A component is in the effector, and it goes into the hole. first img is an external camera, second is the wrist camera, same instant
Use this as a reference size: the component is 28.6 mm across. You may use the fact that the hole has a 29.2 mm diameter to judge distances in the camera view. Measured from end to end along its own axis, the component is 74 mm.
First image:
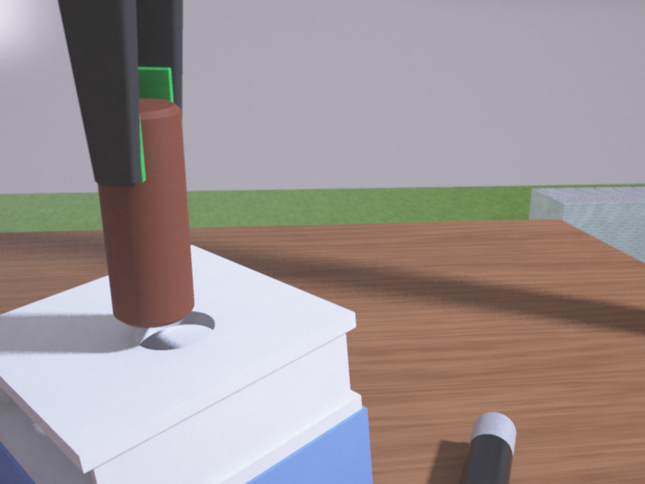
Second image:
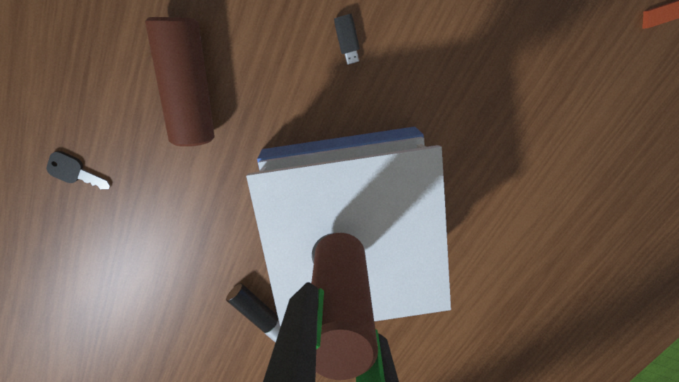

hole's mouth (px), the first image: (175, 329)
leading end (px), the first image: (154, 311)
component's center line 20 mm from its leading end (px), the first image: (149, 260)
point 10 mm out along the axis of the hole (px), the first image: (170, 305)
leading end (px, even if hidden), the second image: (340, 253)
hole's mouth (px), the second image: (335, 255)
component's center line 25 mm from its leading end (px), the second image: (340, 278)
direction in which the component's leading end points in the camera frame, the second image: [0.00, -0.35, 0.94]
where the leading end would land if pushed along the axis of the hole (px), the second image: (339, 246)
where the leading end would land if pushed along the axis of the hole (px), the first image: (158, 332)
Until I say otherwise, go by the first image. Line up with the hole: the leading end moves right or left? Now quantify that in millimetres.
5.9 mm right
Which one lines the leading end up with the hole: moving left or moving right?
right
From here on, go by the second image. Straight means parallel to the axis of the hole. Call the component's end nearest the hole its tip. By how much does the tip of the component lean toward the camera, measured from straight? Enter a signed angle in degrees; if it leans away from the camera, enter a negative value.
4°
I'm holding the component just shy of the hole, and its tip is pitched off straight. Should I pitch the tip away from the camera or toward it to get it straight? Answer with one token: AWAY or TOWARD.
AWAY
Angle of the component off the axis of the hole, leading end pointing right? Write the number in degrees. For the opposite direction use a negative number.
+3
